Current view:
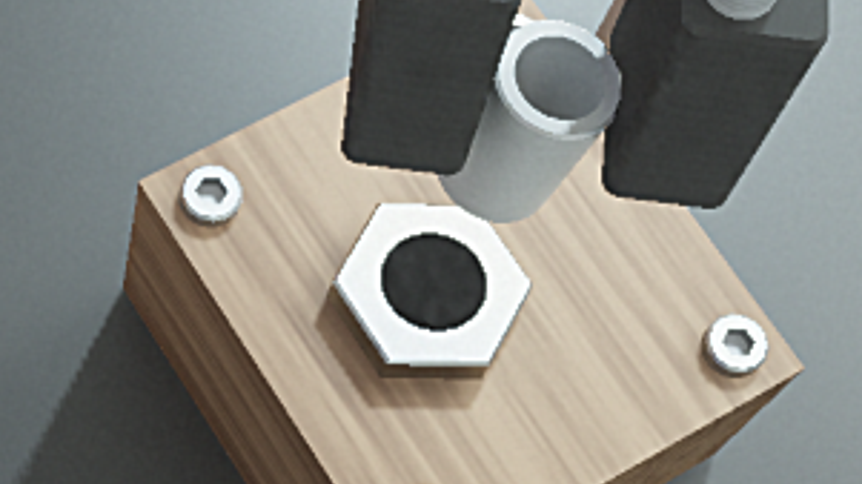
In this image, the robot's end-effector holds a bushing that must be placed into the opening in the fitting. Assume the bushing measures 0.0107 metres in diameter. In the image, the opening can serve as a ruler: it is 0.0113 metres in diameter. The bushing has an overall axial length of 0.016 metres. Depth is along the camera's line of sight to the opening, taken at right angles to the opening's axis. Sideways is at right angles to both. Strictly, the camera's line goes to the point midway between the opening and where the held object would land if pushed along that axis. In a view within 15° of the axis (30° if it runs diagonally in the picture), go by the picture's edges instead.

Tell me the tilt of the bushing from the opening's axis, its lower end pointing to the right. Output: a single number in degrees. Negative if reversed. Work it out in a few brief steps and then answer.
Lower end at (494, 167)
10 mm back along its center line: (534, 113)
If it were straight, that would be at (523, 110)
The difference has a component of 10.5 px to the right
At about 12.24 px/mm, that's 10.5 / 12.24 = 0.9 mm
Its tail end leans asin(0.9 / 10) = 5° that way, so its lower end points to the left
Answer: -5

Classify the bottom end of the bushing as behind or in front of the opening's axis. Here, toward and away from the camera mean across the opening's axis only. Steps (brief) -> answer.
Lower end at (494, 167), opening at (433, 281)
Gap along the axis ≈ 30.8 mm
Pushed straight in, it lands at (421, 309)
Its miss has a component of 30.4 px toward the viewer
Scale that way ≈ 8.79 px/mm
Offset = 30.4 / 8.79 = 3.5 mm
Answer: In front
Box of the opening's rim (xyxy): [379, 232, 488, 331]
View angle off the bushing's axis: 33°
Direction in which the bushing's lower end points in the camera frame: [-0.14, 0.32, 0.94]
